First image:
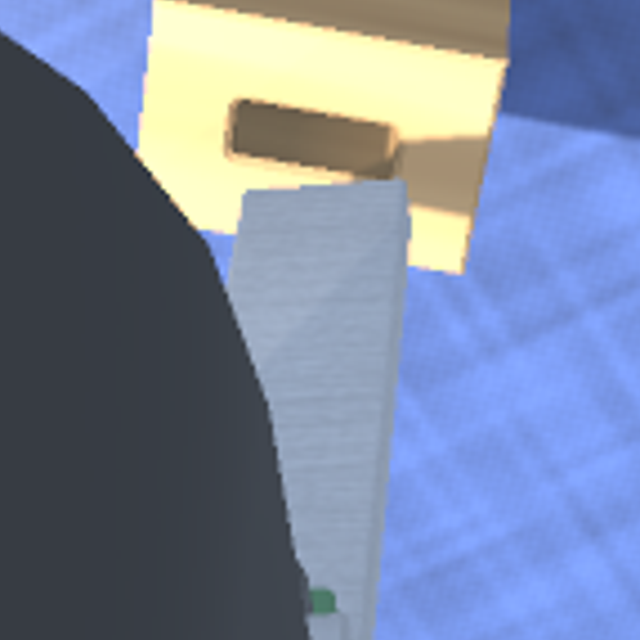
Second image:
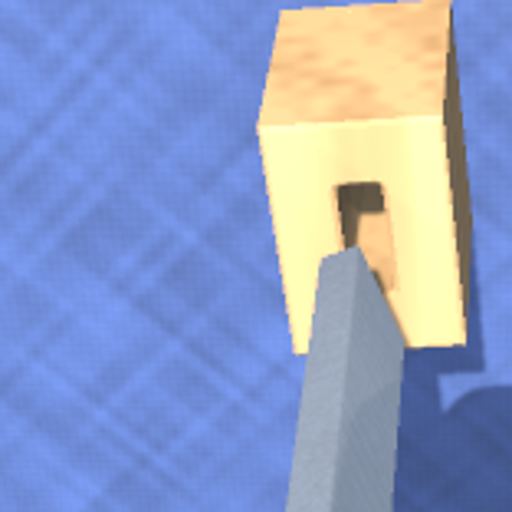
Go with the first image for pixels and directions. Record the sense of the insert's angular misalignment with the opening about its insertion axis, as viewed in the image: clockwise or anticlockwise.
anticlockwise
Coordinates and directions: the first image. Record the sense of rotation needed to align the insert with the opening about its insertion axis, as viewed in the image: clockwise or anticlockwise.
clockwise
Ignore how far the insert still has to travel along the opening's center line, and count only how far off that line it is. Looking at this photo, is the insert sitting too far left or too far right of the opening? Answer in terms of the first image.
It's sitting too far right.
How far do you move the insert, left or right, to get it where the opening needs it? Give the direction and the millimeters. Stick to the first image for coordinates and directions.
1.4 mm left
